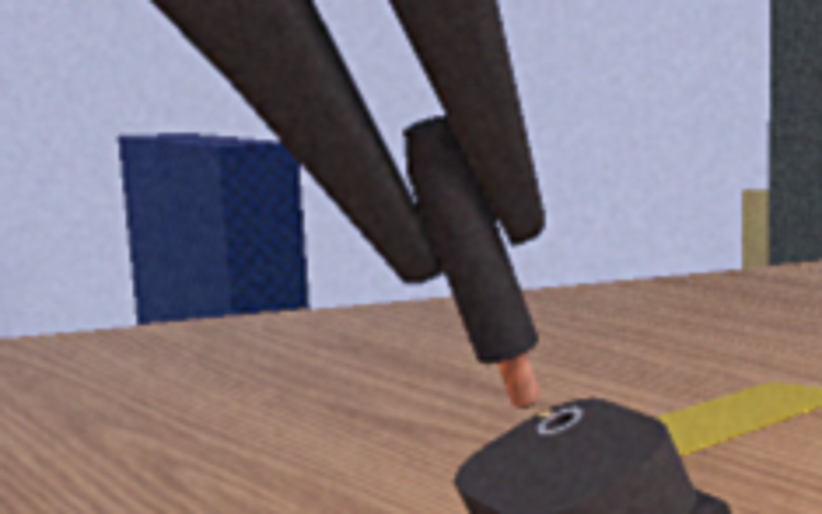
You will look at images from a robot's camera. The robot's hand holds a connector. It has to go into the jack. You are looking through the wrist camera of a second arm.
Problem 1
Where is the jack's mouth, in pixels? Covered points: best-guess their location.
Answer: x=559, y=421
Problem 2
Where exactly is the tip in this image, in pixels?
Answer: x=528, y=403
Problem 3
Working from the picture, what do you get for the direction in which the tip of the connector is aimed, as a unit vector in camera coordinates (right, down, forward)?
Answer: [0.27, 0.83, 0.50]
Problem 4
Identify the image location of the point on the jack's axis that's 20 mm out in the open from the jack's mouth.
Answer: x=513, y=321
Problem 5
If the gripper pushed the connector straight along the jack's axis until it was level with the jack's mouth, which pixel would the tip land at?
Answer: x=536, y=422
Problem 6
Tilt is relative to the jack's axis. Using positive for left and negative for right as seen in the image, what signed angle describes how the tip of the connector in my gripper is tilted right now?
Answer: 5°
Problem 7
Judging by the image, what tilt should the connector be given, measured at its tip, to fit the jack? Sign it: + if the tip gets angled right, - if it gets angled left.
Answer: 5°
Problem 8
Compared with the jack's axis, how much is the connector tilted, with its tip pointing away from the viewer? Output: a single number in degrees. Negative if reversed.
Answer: 2
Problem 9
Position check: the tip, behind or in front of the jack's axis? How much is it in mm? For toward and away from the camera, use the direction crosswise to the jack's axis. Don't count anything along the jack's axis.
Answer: Behind, 4 mm
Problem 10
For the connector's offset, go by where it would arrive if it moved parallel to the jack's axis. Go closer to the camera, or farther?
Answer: Closer.
